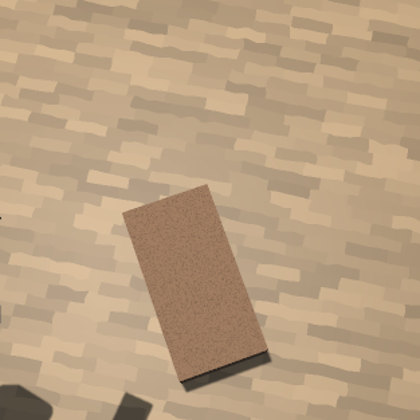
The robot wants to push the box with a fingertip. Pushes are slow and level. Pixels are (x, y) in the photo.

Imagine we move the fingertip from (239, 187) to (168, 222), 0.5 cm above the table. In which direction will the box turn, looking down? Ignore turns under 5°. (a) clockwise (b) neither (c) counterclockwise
c
